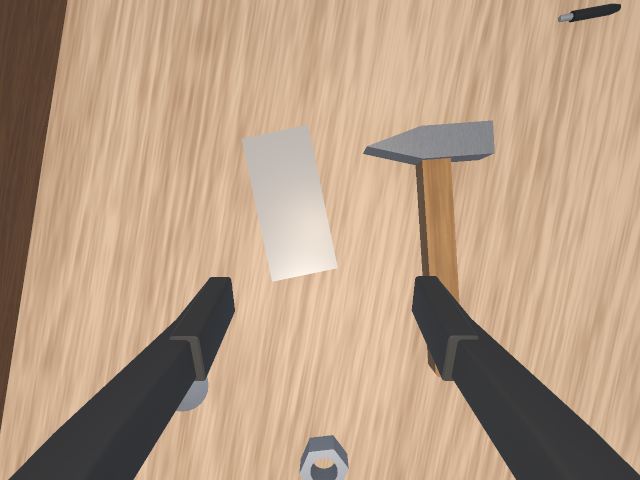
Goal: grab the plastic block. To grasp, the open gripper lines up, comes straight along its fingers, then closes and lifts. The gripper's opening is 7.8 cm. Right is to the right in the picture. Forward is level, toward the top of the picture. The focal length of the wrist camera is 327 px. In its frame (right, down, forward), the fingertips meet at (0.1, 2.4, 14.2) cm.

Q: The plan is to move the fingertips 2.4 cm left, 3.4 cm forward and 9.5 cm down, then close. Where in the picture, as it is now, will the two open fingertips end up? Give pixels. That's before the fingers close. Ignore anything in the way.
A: (236, 221) and (344, 221)

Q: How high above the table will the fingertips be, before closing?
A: 6.8 cm

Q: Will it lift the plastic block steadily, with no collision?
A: No

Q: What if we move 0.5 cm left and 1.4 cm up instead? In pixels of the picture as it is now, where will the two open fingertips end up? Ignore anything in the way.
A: (209, 302) and (408, 301)

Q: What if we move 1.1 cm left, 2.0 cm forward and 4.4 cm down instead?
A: (235, 244) and (372, 243)

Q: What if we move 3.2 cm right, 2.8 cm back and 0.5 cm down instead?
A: (307, 354) and (480, 353)

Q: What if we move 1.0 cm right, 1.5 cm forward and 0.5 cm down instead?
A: (259, 260) and (432, 259)

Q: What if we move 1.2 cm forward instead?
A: (232, 266) and (412, 265)

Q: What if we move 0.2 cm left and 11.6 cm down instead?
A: (271, 266) and (370, 265)

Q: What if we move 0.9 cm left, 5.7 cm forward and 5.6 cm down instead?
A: (243, 182) and (373, 182)

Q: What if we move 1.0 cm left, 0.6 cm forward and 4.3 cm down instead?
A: (237, 269) and (374, 269)
